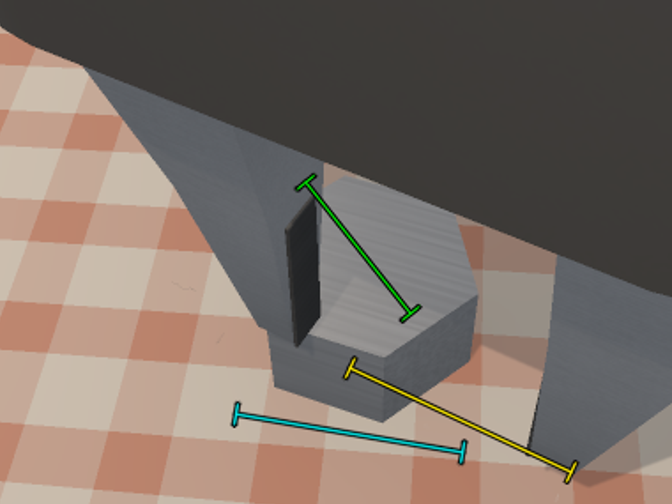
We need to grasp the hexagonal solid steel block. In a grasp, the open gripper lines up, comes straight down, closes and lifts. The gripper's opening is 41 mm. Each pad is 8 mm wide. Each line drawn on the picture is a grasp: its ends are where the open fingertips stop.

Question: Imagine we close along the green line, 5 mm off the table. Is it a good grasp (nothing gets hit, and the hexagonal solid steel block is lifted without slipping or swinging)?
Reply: No.
